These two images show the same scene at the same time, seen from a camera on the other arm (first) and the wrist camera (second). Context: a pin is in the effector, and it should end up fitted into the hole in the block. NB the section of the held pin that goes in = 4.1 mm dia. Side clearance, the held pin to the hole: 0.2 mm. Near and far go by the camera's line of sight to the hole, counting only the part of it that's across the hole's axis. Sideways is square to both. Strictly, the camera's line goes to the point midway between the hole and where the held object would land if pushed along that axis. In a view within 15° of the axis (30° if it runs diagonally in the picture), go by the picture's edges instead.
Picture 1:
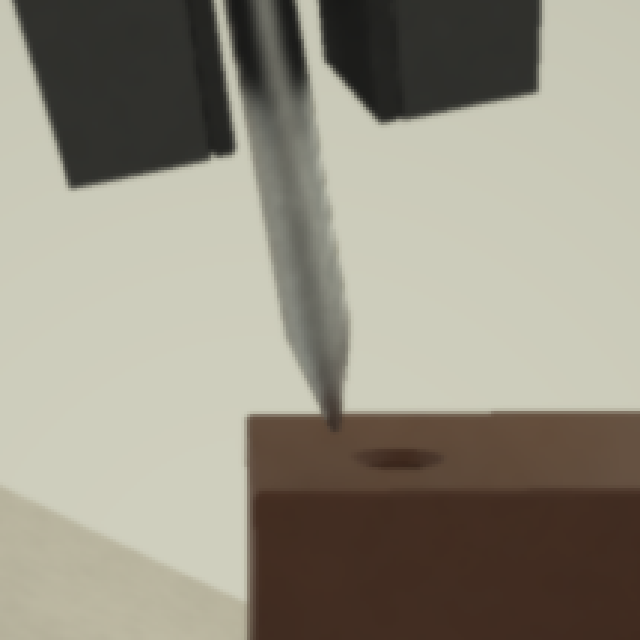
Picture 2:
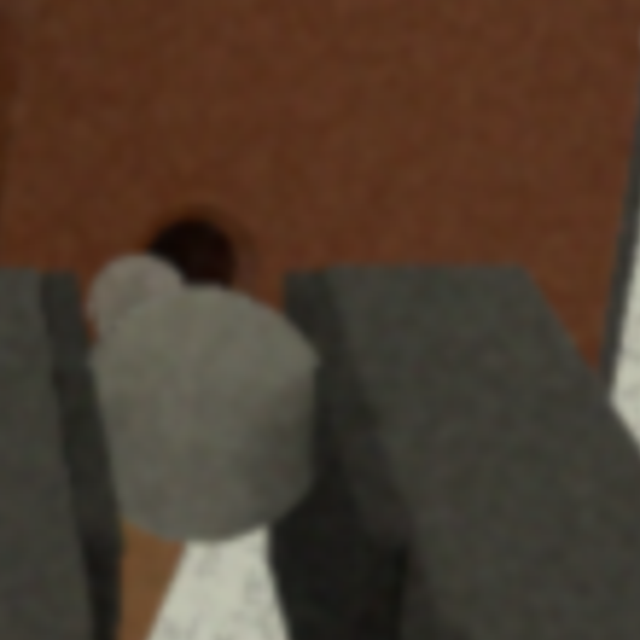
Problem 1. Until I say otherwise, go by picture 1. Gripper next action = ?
Swing the pin's back end 10.4° right and 2.1° away from the camera, pivoting on its leading end. Move the pin 3.9 mm right and 0.8 mm away from the camera. Then slide it straight in.
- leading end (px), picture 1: (335, 430)
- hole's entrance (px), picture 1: (397, 458)
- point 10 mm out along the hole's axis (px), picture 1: (401, 297)
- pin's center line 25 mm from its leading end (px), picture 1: (260, 6)
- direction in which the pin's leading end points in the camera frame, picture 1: [0.19, 0.92, 0.33]
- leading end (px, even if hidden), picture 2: (122, 277)
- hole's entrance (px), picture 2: (194, 268)
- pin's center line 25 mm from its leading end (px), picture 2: (190, 396)
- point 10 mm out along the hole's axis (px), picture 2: (266, 309)
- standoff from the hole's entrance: 1.9 mm
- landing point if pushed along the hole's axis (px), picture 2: (110, 270)
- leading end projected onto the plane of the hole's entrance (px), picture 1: (335, 460)
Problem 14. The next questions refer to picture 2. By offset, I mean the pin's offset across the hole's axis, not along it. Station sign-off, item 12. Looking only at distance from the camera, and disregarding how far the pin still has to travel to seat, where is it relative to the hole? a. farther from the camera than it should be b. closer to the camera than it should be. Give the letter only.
b
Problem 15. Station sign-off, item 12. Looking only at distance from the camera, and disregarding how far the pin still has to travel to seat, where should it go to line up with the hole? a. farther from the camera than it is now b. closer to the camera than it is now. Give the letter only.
a
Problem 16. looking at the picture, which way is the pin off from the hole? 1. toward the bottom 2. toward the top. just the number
1
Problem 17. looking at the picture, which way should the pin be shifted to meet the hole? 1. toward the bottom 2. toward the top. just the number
2
